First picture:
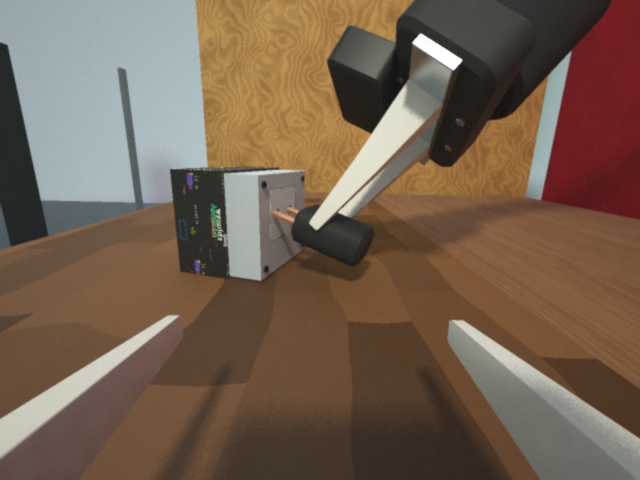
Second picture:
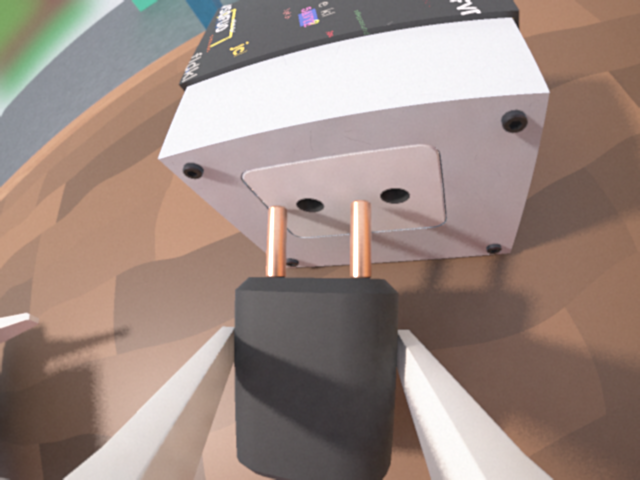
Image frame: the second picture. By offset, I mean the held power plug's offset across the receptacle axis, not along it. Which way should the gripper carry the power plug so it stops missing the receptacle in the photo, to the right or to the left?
It should carry it to the right.
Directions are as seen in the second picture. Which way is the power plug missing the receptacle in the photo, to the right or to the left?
It's missing it to the left.
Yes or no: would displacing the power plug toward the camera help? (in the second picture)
Yes
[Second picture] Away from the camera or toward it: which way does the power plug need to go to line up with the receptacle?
toward
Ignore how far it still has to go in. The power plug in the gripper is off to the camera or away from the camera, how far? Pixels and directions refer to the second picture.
Away from the camera, 1 mm.
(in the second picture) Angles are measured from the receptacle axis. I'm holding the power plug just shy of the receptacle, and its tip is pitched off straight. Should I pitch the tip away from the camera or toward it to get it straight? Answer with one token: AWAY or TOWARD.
AWAY
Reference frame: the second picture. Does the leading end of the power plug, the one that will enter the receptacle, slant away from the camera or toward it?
toward
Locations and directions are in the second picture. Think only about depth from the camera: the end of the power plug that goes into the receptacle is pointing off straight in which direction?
Toward the camera
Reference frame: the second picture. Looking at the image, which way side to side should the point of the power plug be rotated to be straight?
Right
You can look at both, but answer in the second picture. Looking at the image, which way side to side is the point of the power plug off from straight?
Left
